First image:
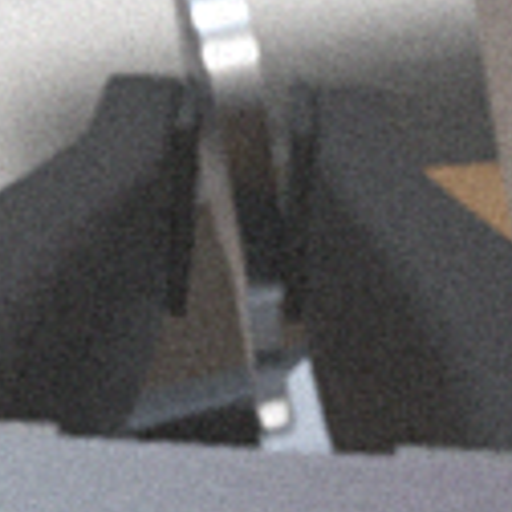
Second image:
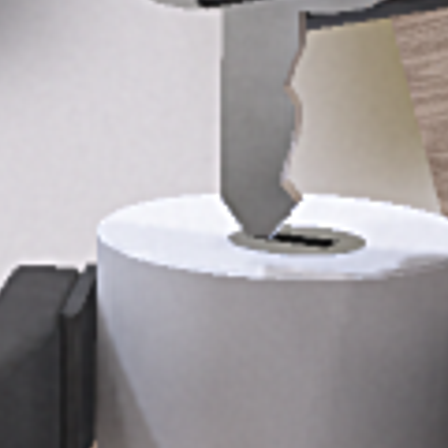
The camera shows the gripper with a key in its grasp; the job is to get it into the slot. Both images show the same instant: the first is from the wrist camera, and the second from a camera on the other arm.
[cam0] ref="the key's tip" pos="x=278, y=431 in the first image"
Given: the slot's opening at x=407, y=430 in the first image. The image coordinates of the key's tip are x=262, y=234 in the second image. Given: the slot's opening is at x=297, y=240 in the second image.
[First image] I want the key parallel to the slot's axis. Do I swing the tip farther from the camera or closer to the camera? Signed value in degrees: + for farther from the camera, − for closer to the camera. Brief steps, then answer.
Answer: If it were straight, the key would be seen about 54° from end-on
It's seen about 56° from end-on
Its back end leans 56 - 54 = 2° farther from the camera, so its tip points closer to the camera
Final answer: 2

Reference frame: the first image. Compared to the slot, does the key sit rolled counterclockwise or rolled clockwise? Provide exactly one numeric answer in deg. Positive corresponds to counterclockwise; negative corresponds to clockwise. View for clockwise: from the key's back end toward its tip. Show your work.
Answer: Across its tip, its midline runs from x=263, y=435 to x=293, y=428
Matched to the slot, that would run from x=263, y=433 to x=293, y=430
So it's rolled about 12° counterclockwise
Final answer: 12

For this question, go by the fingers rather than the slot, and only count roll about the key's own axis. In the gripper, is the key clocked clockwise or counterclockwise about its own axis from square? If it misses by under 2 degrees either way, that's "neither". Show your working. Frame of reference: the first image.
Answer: Across its tip, its midline runs from x=263, y=435 to x=293, y=428
Square in the fingers, that would run from x=263, y=433 to x=293, y=430
So it's rolled about 11° counterclockwise
Final answer: counterclockwise
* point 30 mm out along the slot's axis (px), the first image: x=362, y=148
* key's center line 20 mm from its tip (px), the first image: x=247, y=242
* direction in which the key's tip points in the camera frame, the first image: [0.15, 0.89, 0.42]
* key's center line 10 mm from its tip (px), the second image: x=263, y=114
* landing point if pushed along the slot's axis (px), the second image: x=261, y=268
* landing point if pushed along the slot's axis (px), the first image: x=283, y=457
